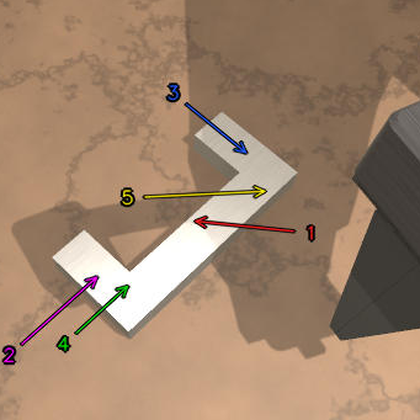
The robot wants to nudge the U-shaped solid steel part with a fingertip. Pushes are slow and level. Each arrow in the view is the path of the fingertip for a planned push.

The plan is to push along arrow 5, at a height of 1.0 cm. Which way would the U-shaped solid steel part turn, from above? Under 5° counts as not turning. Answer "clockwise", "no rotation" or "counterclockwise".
clockwise
